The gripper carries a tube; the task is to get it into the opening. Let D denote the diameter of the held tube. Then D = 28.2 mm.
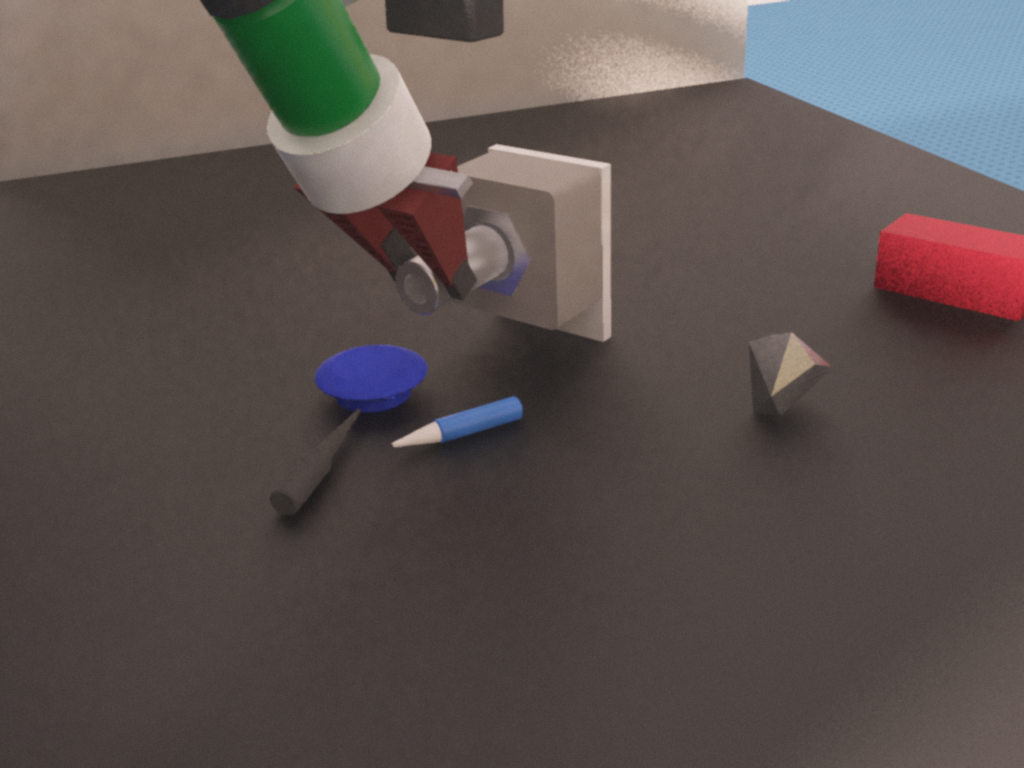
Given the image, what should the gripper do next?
It's lined up and straight, so slide it straight in.

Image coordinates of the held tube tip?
(486, 251)

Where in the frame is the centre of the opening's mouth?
(489, 251)

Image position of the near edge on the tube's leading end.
(504, 241)

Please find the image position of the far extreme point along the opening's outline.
(470, 261)

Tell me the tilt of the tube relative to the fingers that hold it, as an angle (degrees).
62 degrees

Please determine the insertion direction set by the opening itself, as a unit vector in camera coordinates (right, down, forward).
[0.60, -0.41, 0.69]

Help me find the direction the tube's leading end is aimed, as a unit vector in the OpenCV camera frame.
[0.60, -0.41, 0.69]

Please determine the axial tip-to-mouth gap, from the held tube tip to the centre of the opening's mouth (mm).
3.0 mm

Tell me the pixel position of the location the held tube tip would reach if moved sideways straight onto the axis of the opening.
(486, 253)

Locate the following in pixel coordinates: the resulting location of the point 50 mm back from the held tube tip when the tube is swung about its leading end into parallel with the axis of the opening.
(425, 283)
